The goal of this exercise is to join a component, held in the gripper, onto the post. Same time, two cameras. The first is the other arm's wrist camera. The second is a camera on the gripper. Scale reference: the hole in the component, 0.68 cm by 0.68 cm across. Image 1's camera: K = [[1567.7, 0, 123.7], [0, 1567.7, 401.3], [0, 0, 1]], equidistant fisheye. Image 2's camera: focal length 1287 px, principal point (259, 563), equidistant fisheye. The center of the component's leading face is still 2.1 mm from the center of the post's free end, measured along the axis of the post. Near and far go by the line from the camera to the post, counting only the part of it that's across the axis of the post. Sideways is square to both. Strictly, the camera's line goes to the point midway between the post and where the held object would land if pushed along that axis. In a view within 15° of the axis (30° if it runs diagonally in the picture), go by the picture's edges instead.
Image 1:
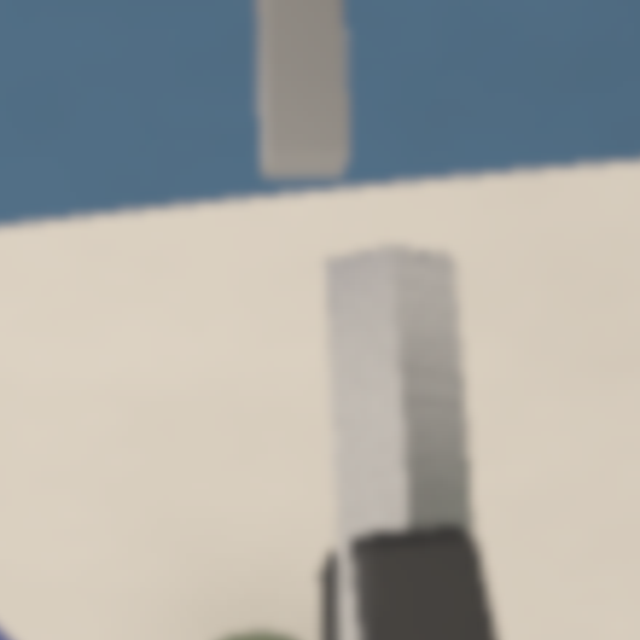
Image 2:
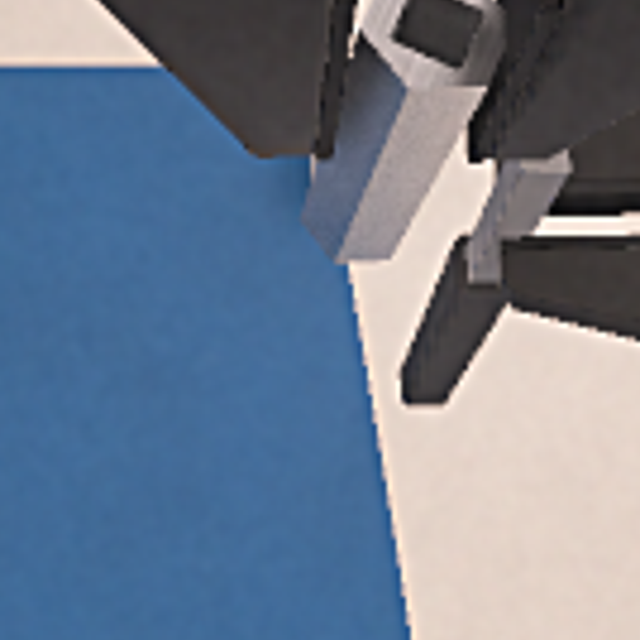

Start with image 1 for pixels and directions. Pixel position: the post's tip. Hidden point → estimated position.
(305, 164)
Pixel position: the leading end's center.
(387, 269)
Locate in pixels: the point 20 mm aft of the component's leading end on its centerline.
(400, 479)
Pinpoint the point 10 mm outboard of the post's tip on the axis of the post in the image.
(308, 288)
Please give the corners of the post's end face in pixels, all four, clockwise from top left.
(268, 150), (351, 151), (340, 177), (261, 176)
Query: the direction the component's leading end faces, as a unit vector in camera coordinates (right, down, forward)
[-0.02, -0.97, 0.24]
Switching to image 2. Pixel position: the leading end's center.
(355, 216)
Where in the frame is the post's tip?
(544, 149)
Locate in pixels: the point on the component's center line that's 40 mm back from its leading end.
(417, 72)
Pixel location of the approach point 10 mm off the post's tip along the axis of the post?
(561, 116)
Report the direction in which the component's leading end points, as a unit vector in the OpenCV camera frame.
[-0.07, 0.08, 0.99]
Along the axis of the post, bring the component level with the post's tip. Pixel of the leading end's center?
(354, 222)
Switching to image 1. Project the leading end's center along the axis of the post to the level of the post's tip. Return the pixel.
(386, 247)
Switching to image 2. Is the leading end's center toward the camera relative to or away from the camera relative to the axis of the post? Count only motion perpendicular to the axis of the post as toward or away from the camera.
Toward
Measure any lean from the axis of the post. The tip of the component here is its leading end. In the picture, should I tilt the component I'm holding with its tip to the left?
No
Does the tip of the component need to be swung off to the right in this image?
Yes.
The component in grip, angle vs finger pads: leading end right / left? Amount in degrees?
Left, 4.5°
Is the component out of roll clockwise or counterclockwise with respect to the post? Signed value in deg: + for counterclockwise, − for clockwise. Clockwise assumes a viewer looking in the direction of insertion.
-23.6
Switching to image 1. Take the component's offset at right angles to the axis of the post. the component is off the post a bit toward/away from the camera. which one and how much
away, 26 mm
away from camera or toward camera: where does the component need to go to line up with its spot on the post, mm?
toward camera, 26 mm
